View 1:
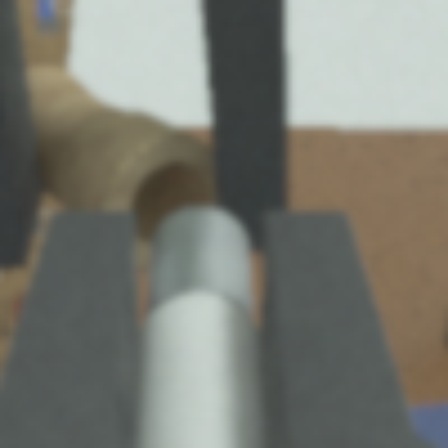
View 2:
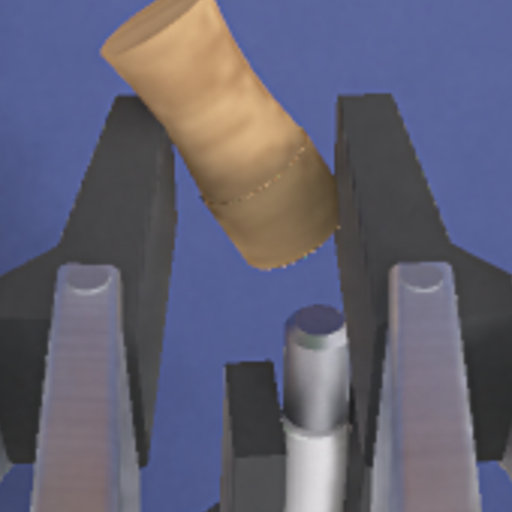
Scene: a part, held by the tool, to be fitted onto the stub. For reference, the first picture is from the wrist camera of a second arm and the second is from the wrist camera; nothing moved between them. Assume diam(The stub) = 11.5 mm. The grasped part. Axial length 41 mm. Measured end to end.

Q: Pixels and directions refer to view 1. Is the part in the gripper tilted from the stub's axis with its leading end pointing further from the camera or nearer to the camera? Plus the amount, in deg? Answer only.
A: nearer, 6 degrees

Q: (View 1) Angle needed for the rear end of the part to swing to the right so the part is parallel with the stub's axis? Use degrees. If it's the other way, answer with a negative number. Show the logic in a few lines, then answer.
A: Leading end at x=170, y=205
30 mm back along its center line: x=70, y=143
If it were straight, that would be at x=174, y=116
The difference has a component of 103.0 px to the left
At about 6.79 px/mm, that's 103.0 / 6.79 = 15.2 mm
Its rear end leans asin(15.2 / 30) = 30° that way, so its leading end points to the right
=> +30

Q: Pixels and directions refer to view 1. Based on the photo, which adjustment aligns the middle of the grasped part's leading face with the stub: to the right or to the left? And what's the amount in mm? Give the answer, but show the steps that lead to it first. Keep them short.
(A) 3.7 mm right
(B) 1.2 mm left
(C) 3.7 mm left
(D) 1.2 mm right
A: Leading end at x=170, y=205, stub at x=199, y=244
Gap along the axis ≈ 16.6 mm
Pushed straight on, it lands at x=168, y=267
Its miss has a component of 31.0 px to the left
Scale that way ≈ 8.49 px/mm
Offset = 31.0 / 8.49 = 3.7 mm
=> A

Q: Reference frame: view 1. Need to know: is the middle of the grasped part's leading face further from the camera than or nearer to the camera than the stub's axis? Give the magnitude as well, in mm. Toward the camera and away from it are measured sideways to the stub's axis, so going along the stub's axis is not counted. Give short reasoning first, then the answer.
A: View 1: leading end at x=170, y=205, stub at x=199, y=244
View 2: leading end at x=296, y=228, stub at x=319, y=319
Let g be the gap along the axis, d the offset away from view 1's camera, and s the offset to the right in view 1
s ≈ -3.7 mm
In view 1 it looks 5.0 mm out along the axis: 0.47 g - 0.88 d - 0.02 s = 5.0
In view 2 it looks 14.3 mm out along the axis: 0.77 g + 0.63 d + 0.12 s = 14.3
Solving: g = 16.5 mm, d = 3.2 mm
=> further, 3.2 mm
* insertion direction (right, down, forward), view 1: [0.00, 0.38, -0.93]
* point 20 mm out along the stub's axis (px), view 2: x=323, y=219
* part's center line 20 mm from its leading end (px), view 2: x=229, y=130
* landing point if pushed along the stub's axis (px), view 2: x=294, y=309

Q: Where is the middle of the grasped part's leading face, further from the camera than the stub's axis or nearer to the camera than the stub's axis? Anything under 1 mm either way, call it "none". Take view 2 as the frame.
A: further

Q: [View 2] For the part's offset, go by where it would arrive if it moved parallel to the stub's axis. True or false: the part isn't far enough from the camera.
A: False
